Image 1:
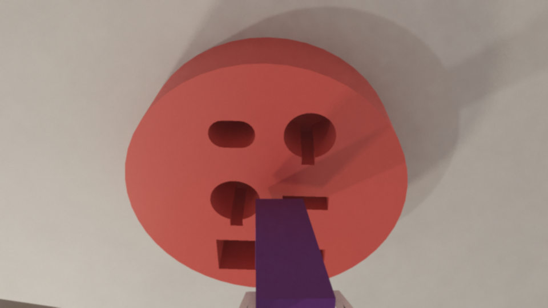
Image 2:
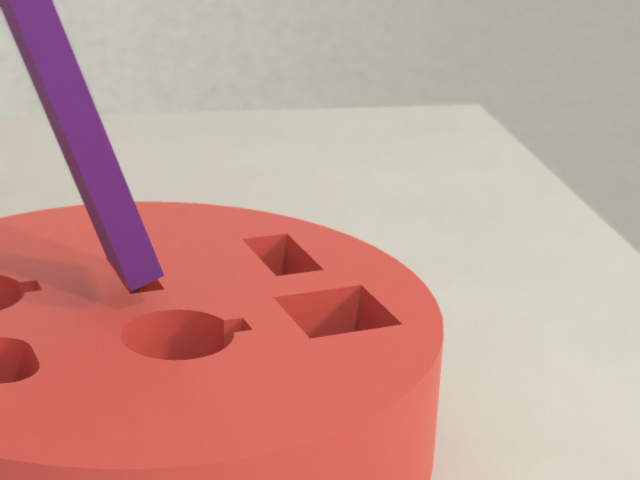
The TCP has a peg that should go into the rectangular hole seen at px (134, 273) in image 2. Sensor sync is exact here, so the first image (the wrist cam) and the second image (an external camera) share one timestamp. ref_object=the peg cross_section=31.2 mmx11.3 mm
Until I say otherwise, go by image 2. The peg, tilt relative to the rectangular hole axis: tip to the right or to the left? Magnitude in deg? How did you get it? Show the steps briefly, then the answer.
Tip at [135, 267]
50 mm back along its center line: [77, 128]
If it were straight, that would be at [132, 117]
The difference has a component of 55.9 px to the left
At about 3.31 px/mm, that's 55.9 / 3.31 = 16.9 mm
Its back end leans asin(16.9 / 50) = 20° that way, so its tip points to the right
Final answer: right, 20 degrees
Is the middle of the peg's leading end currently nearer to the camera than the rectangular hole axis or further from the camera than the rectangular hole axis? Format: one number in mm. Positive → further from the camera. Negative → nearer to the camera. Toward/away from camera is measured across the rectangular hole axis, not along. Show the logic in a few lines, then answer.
Image 2: tip at [135, 267], rectangular hole at [134, 273]
Image 1: tip at [279, 206], rectangular hole at [305, 203]
Let g be the gap along the axis, d the offset away from image 2's camera, and s the offset to the right in image 2
s ≈ 0.3 mm
In image 2 it looks 1.8 mm out along the axis: 0.91 g + 0.4 d = 1.8
In image 1 it looks -17.4 mm across the axis (right is positive): 0.94 d - 0.35 s = -17.4
Solving: g = 10.1 mm, d = -18.4 mm
Final answer: -18.4
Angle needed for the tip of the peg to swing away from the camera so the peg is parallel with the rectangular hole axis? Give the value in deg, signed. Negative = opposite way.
-1
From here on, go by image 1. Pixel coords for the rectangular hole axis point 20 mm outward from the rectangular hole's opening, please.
[306, 223]
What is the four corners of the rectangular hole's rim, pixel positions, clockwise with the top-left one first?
[282, 195], [329, 196], [327, 210], [282, 208]
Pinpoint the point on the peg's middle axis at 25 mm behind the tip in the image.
[281, 222]
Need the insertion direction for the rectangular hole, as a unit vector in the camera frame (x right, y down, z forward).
[0.03, -0.55, 0.84]
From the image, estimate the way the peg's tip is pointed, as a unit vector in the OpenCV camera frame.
[-0.04, -0.24, 0.97]
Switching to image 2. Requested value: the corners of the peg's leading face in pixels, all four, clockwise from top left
[107, 259], [138, 245], [164, 275], [131, 291]
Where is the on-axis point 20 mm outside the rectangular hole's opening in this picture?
[133, 217]
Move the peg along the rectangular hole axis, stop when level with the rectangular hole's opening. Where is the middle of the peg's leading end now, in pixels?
[135, 296]
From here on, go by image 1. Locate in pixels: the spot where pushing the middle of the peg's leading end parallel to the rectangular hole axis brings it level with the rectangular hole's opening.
[279, 197]
